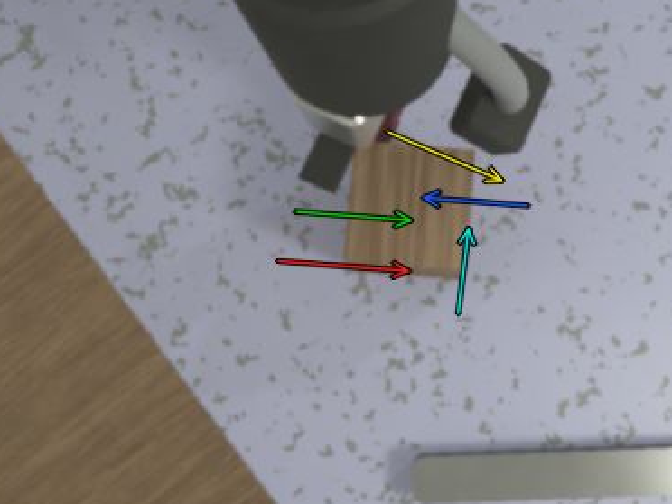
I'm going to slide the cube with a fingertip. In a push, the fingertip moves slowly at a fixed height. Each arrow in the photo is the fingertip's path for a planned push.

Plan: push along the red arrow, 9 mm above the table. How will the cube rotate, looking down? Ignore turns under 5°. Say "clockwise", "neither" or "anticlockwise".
anticlockwise
